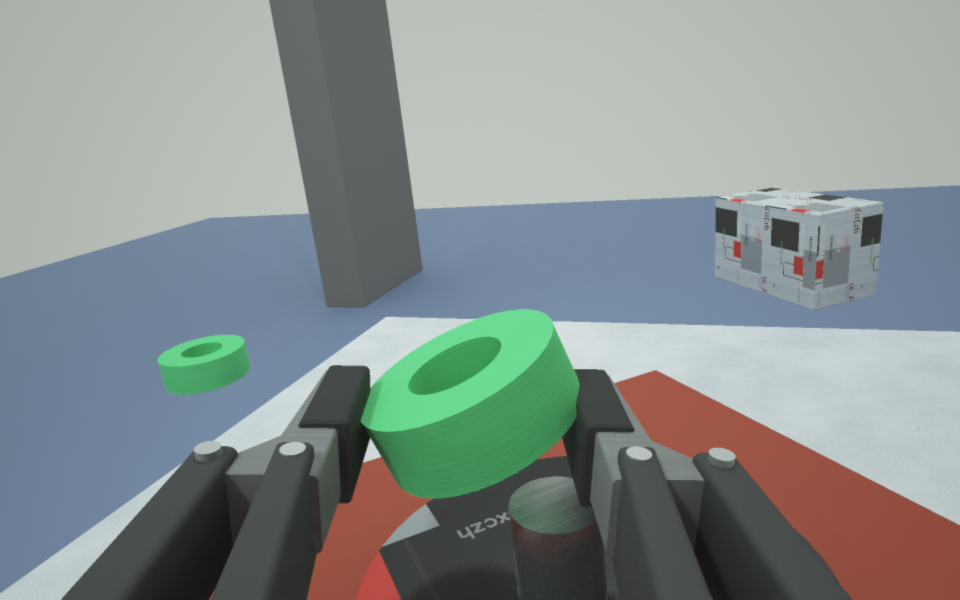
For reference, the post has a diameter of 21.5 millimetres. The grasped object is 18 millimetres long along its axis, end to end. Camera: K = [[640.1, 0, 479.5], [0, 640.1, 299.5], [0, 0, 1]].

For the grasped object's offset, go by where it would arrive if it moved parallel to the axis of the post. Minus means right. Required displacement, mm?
-14.2 mm
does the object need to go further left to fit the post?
no
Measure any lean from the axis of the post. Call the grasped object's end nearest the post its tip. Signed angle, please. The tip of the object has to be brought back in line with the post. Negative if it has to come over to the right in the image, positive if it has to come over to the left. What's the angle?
19°
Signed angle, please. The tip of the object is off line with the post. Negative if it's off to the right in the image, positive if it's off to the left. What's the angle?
-19°
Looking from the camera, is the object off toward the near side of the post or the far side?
Far side
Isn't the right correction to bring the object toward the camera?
Yes
